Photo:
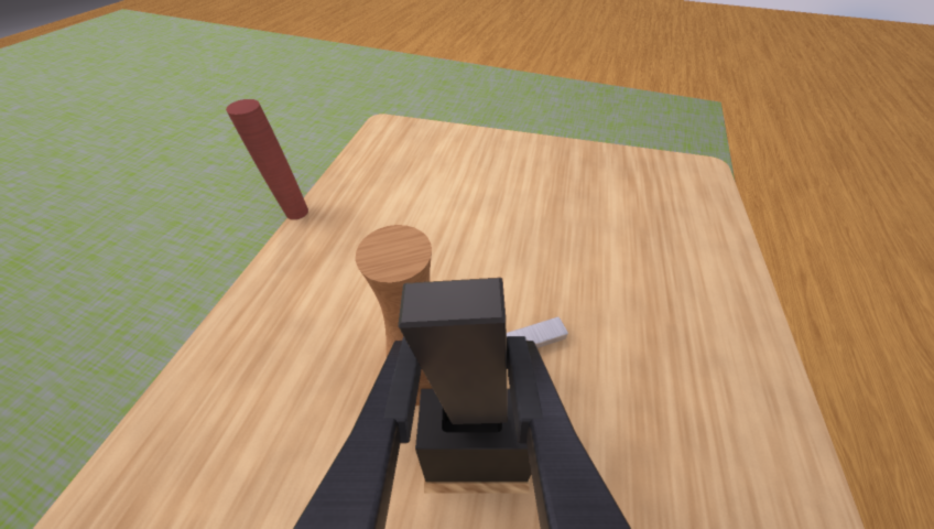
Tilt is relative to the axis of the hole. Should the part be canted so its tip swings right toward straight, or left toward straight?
Left
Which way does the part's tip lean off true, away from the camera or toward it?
Away
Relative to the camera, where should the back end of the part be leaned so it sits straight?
Away from the camera
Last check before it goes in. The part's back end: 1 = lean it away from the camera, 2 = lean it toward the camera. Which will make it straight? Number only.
1
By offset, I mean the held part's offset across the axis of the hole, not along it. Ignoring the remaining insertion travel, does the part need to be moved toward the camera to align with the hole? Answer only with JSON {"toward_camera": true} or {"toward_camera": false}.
{"toward_camera": false}
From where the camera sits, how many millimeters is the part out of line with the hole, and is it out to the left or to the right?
3.4 mm, to the right
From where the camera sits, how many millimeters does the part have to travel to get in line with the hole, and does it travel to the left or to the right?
3.4 mm, to the left
